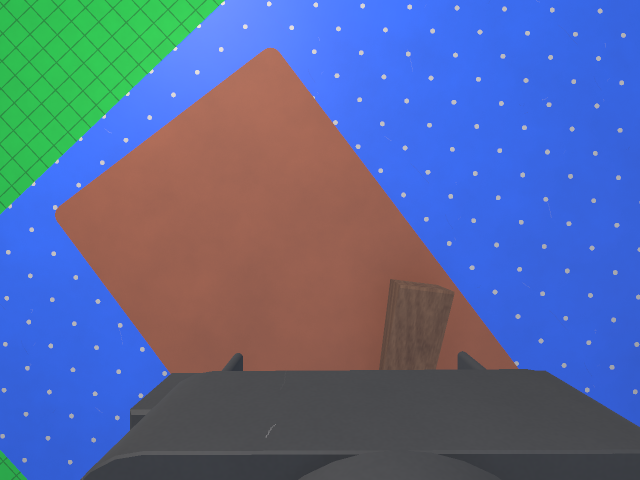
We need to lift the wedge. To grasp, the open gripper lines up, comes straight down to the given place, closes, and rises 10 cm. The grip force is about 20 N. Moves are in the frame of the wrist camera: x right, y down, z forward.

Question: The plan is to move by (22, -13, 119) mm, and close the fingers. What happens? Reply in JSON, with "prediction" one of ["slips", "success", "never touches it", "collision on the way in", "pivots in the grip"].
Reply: {"prediction": "collision on the way in"}

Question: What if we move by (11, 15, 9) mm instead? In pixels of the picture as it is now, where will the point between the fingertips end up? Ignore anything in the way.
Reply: (370, 389)

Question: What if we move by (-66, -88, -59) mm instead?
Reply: (135, 131)

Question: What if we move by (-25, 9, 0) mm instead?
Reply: (295, 386)

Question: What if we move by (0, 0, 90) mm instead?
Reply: (339, 321)

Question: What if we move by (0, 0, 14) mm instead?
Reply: (347, 356)

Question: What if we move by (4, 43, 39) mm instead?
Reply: (351, 418)

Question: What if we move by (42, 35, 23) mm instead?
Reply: (427, 419)

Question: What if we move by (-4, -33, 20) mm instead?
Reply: (338, 287)
